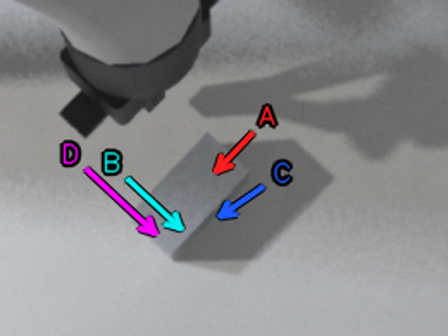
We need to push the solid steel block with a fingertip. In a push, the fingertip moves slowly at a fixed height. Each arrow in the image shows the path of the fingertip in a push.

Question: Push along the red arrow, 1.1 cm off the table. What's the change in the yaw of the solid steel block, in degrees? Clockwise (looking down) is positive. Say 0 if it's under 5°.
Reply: 0
